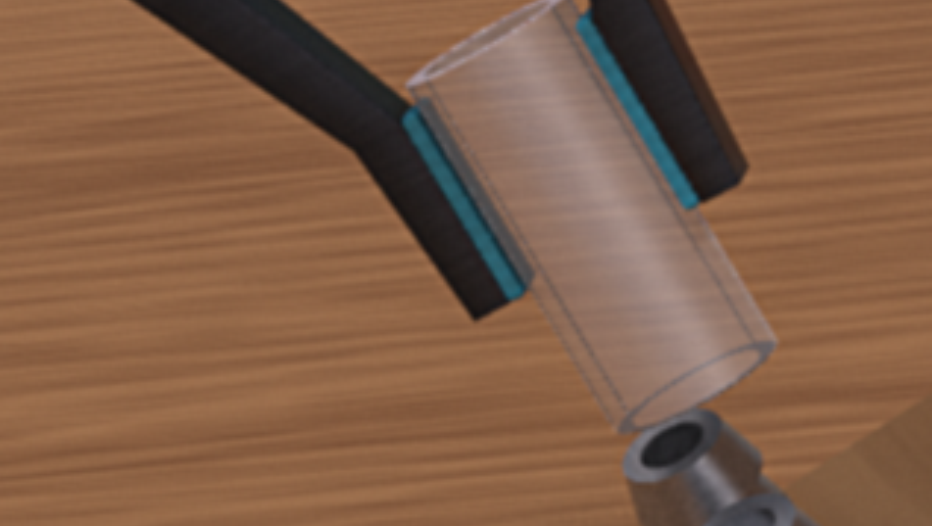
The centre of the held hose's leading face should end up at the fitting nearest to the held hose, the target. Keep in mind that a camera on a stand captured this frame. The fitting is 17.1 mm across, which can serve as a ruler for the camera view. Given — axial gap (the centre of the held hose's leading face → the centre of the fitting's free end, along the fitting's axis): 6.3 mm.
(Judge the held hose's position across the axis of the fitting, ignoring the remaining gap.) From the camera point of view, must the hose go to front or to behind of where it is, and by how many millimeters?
To behind, 2 mm
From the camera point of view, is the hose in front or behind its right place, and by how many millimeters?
In front, 2 mm
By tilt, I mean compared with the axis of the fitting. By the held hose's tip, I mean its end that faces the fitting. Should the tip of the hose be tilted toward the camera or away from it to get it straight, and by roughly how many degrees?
Away from the camera, 18°
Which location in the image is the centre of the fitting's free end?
[671, 445]
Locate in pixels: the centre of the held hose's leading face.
[696, 387]
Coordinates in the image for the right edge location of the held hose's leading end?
[777, 340]
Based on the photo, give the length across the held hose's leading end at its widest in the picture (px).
186 px
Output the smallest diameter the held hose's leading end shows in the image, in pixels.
36 px
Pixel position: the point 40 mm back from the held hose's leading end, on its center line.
[525, 103]
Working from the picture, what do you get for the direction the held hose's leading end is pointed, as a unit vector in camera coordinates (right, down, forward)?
[0.52, 0.85, 0.03]
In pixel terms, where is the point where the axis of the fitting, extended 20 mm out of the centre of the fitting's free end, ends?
[591, 321]
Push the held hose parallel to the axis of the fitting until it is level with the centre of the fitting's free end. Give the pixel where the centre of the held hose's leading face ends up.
[721, 425]
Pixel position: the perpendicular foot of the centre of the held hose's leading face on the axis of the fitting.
[646, 406]
